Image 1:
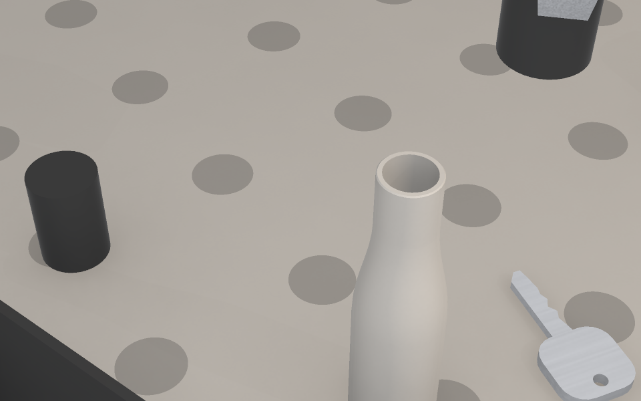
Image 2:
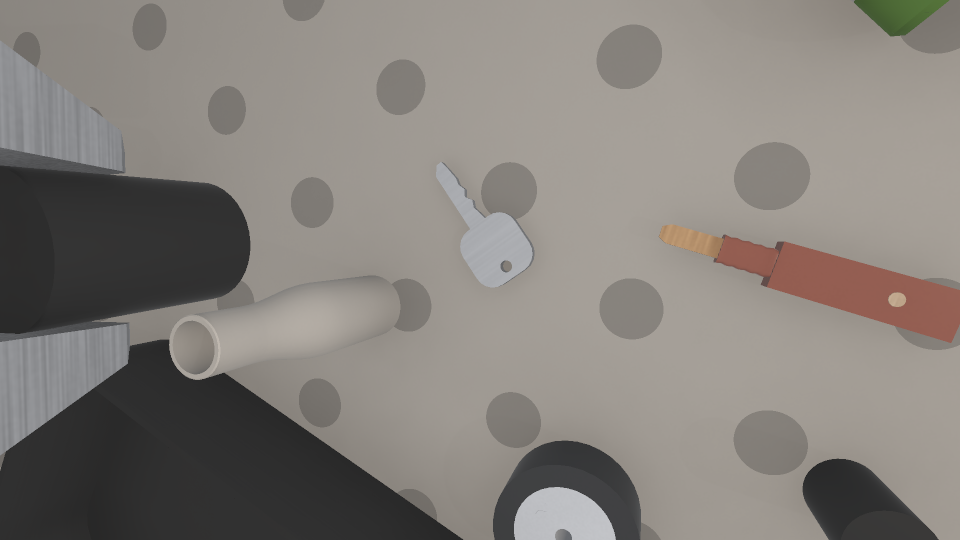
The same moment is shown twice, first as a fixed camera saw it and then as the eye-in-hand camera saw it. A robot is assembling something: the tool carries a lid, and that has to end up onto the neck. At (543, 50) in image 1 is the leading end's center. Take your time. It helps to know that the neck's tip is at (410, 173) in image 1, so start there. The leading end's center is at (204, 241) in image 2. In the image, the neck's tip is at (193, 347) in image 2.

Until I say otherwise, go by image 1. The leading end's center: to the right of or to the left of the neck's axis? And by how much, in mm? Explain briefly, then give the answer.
Leading end at (543, 50), neck at (410, 173)
Gap along the axis ≈ 18.2 mm
Pushed straight on, it lands at (531, 118)
Its miss has a component of 112.4 px right
Scale that way ≈ 4.7 px/mm
Offset = 112.4 / 4.7 = 23.9 mm
So: right, 23.9 mm
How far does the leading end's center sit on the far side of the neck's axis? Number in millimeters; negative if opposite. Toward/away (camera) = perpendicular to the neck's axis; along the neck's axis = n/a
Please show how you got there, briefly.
Image 1: leading end at (543, 50), neck at (410, 173)
Image 2: leading end at (204, 241), neck at (193, 347)
Let g be the gap along the axis, d the offset away from image 1's camera, and s the offset to the right in image 1
s ≈ 23.9 mm
In image 1 it looks 27.8 mm out along the axis: 0.75 g + 0.66 d - 0.05 s = 27.8
In image 2 it looks -17.3 mm across the axis (down is positive): -0.98 d + 0.22 s = -17.3
Solving: g = 18.4 mm, d = 23.0 mm
So: 23.0
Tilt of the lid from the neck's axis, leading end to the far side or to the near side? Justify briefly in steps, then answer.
If it were straight, the lid would be seen about 56° from end-on
It's seen about 53° from end-on
Its rear end leans 56 - 53 = 3° to the near side, so its leading end points to the far side
So: far side
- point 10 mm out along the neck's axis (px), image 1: (414, 136)
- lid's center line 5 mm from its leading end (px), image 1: (546, 31)
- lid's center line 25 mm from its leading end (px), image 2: (37, 249)
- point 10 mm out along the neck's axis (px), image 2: (151, 357)
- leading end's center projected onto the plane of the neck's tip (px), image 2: (278, 241)
